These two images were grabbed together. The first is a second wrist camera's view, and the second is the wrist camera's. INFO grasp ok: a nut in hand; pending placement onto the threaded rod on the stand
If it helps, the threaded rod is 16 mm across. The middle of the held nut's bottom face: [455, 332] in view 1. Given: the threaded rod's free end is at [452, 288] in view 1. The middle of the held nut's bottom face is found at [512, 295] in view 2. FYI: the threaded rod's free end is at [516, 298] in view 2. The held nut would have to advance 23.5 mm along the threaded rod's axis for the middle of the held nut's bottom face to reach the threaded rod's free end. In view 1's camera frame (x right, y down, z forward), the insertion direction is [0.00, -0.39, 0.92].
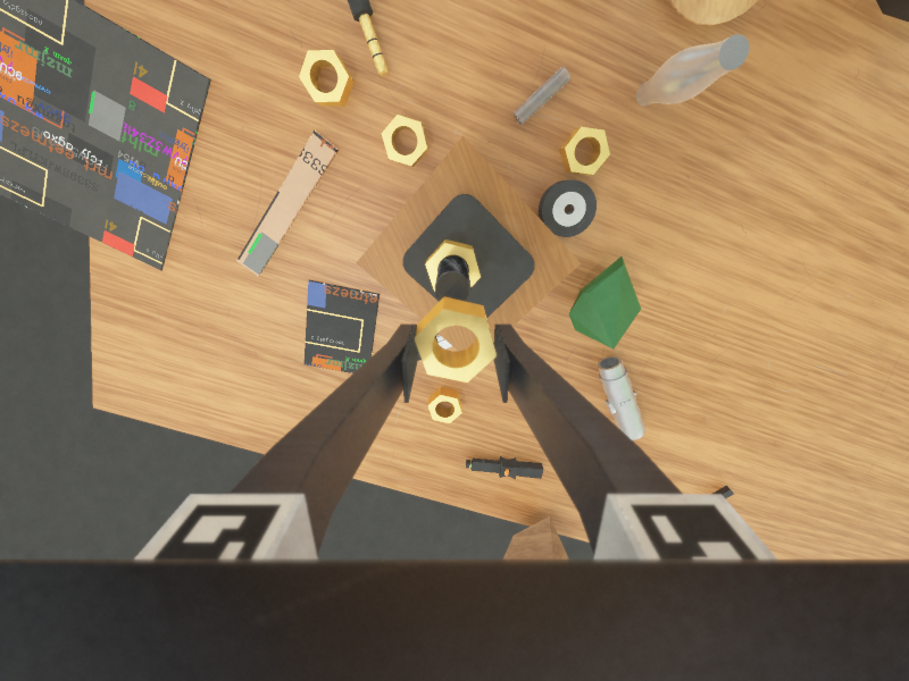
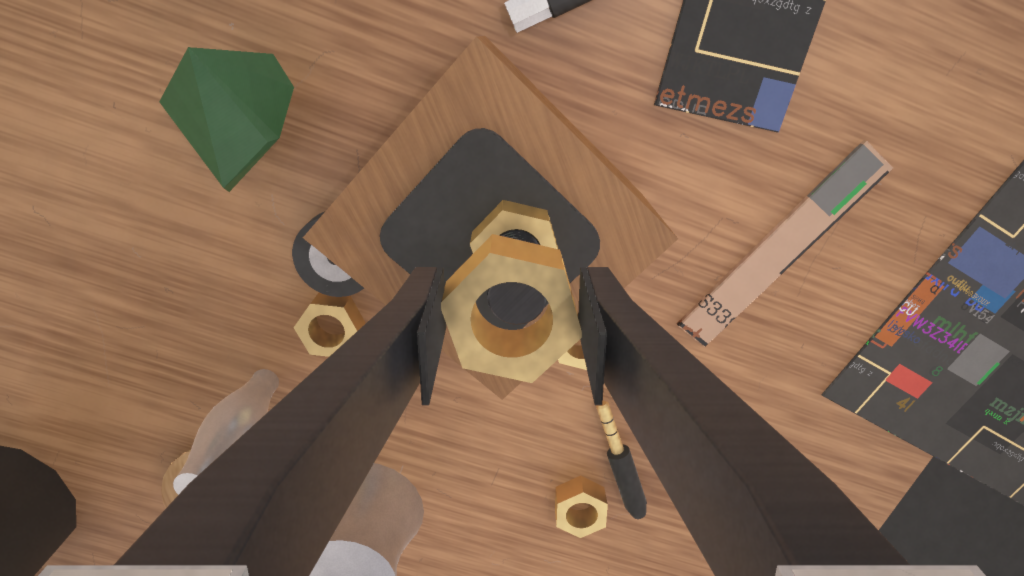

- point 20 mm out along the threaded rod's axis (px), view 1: [452, 302]
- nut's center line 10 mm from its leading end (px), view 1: [455, 343]
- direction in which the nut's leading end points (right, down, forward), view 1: [-0.01, -0.40, 0.91]
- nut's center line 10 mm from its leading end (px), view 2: [512, 313]
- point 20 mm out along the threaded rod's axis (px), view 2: [517, 332]
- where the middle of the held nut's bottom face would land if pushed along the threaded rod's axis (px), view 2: [512, 260]
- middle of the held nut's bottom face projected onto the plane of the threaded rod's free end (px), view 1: [455, 312]
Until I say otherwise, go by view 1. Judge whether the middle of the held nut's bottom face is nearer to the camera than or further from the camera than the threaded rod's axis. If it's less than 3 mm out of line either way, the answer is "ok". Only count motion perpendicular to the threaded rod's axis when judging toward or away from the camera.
further
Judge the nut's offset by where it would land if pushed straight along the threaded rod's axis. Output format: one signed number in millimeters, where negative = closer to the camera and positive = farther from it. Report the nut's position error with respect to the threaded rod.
10.5
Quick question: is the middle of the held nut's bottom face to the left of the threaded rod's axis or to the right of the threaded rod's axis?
right
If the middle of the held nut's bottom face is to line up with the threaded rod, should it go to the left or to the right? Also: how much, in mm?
left, 1.4 mm
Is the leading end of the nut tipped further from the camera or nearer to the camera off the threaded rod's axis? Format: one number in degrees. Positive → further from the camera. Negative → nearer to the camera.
-1.1
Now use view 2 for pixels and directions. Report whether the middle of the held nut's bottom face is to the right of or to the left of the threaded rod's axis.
left
